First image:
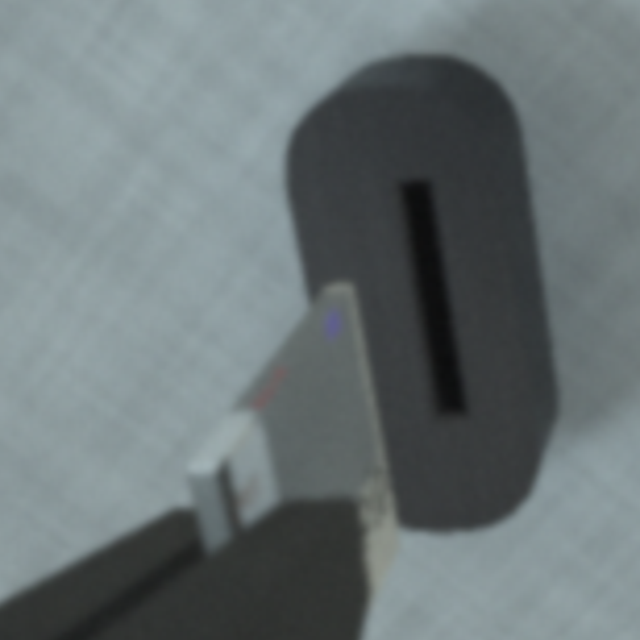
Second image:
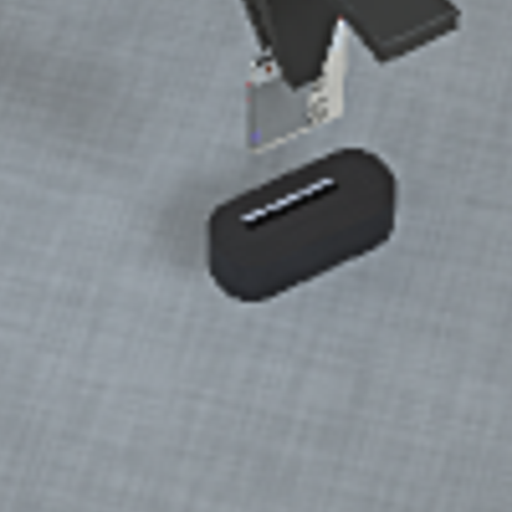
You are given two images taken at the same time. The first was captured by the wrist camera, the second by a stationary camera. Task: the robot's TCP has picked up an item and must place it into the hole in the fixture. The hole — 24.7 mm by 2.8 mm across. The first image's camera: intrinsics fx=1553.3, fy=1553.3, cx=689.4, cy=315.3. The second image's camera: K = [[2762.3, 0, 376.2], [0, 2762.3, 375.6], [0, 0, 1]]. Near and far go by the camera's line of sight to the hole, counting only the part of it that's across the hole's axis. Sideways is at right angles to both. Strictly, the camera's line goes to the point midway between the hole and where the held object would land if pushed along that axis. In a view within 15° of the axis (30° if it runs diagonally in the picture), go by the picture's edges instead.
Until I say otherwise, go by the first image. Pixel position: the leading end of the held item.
[365, 418]
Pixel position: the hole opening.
[433, 303]
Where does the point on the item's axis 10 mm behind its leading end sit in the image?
[332, 474]
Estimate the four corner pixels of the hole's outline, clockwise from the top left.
[399, 185], [427, 183], [465, 415], [438, 416]
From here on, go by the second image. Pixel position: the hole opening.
[292, 203]
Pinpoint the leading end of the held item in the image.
[295, 132]
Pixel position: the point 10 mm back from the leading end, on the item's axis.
[296, 103]
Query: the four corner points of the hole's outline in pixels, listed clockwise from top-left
[244, 220], [333, 179], [339, 187], [250, 228]
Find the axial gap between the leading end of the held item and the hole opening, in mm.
26.6 mm
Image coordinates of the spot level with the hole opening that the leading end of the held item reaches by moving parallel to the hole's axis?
[292, 203]
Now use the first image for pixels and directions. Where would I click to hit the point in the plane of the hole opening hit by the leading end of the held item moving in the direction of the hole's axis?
[434, 303]
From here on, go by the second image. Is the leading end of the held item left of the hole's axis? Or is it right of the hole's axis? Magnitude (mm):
Left, 0.1 mm
